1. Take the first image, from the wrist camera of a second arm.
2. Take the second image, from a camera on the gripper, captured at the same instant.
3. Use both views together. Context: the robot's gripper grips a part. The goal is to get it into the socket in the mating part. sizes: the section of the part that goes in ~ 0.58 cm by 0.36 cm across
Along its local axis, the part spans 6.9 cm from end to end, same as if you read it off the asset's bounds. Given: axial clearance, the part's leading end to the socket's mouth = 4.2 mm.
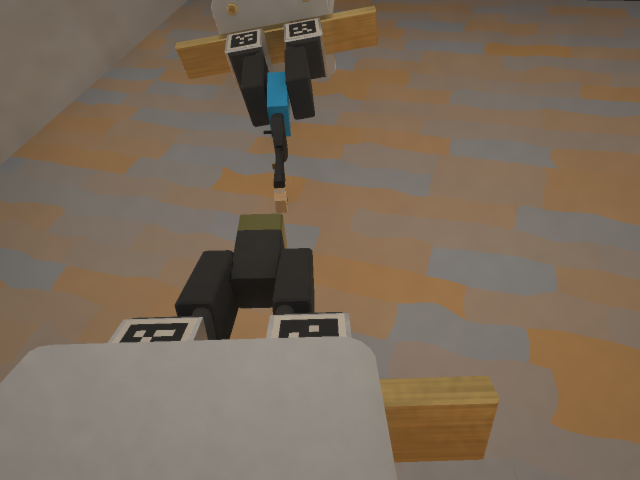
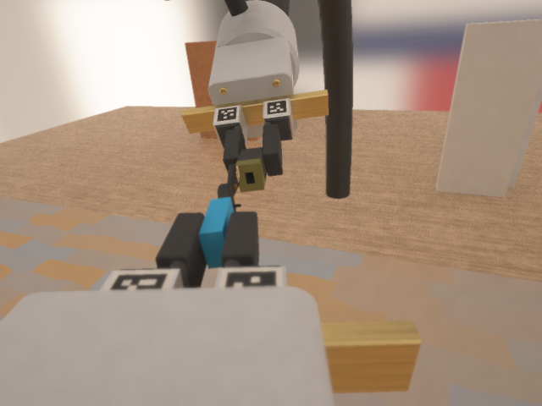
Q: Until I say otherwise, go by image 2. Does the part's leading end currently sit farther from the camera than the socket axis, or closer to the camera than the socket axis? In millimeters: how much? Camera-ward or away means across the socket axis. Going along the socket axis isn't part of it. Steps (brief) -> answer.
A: Image 2: tip at (235, 171), socket at (249, 178)
Image 1: tip at (281, 206), socket at (264, 230)
Let g be the gap along the axis, d the offset away from image 2's camera, and s the offset to the right in image 2
s ≈ -8.1 mm
In image 2 it looks -1.4 mm out along the axis: 0.44 g + 0.9 d + 0.05 s = -1.4
In image 1 it looks 8.1 mm out along the axis: 0.75 g - 0.52 d - 0.41 s = 8.1
Solving: g = 4.2 mm, d = -3.2 mm
Final answer: closer, 3.2 mm
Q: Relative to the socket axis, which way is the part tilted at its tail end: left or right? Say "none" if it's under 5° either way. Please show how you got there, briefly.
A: Tip at (235, 171)
50 mm back along its center line: (222, 220)
If it were straight, that would be at (215, 226)
The difference has a component of 5.3 px right
At about 2.69 px/mm, that's 5.3 / 2.69 = 2.0 mm
Its tail end leans asin(2.0 / 50) = 2° that way, so its tip points left
Final answer: none
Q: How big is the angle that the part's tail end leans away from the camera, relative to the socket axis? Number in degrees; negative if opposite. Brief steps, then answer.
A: If it were straight, the part would be seen about 26° from end-on
It's seen about 22° from end-on
Its tail end leans 26 - 22 = 4° closer to the camera, so its tip points farther from the camera
Final answer: -4
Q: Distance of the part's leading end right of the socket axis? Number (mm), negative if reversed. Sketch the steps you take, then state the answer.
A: Tip at (235, 171), socket at (249, 178)
Gap along the axis ≈ 4.2 mm
Pushed straight in, it lands at (236, 168)
Its miss has a component of 15.7 px left
Scale that way ≈ 1.93 px/mm
Offset = 15.7 / 1.93 = 8.1 mm
Final answer: -8.1
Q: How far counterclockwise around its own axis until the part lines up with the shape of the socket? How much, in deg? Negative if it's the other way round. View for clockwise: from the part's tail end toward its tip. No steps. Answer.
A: 1
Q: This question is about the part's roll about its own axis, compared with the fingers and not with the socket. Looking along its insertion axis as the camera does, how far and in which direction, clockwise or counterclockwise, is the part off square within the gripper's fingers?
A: It's 7° counterclockwise off square in the fingers.
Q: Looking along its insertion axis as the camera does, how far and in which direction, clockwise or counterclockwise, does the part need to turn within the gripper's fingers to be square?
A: It needs to turn 7° clockwise in the fingers.
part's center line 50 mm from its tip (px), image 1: (279, 114)
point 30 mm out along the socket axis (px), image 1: (270, 170)
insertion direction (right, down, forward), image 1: [0.03, 0.77, -0.64]
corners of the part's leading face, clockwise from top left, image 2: (230, 166), (237, 165), (239, 176), (233, 177)
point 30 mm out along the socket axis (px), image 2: (242, 206)
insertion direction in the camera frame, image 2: [0.04, -0.50, 0.86]
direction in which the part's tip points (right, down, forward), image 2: [-0.02, -0.46, 0.89]
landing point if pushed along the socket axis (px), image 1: (280, 216)
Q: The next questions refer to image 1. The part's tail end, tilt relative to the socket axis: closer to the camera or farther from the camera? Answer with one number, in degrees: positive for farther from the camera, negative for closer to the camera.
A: -1
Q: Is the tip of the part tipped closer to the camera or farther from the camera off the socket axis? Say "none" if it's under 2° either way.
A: none
